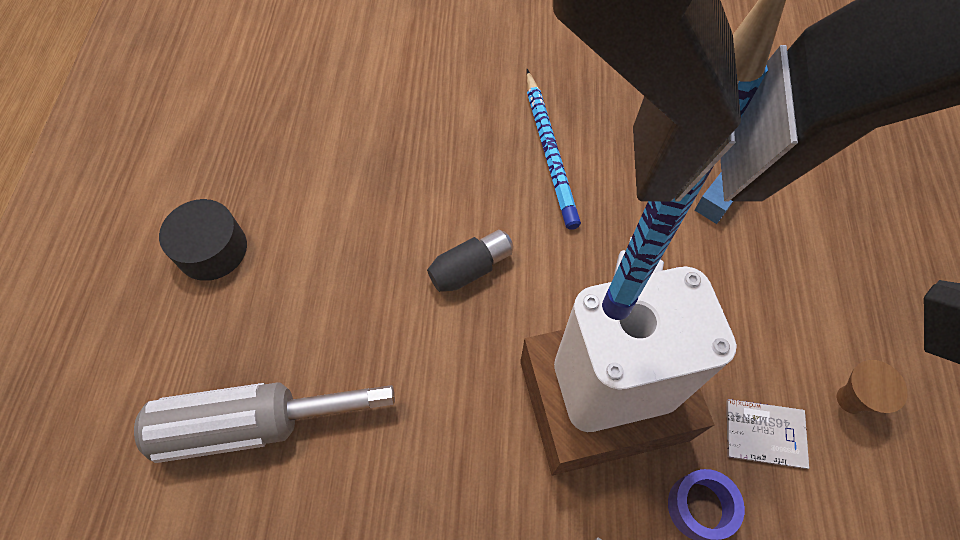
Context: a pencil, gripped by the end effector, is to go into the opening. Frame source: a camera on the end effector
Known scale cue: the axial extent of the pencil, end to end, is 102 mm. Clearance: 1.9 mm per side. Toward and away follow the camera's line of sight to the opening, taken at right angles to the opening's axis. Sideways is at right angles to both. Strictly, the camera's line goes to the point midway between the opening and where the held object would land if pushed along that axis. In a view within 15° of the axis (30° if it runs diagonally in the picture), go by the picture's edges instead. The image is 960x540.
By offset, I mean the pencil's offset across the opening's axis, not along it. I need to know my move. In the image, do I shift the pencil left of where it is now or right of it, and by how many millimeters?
Right of it, 7 mm
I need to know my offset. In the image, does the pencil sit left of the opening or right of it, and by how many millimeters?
Left of it, 7 mm
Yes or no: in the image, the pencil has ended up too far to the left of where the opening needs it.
Yes
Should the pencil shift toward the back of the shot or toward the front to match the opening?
Toward the back
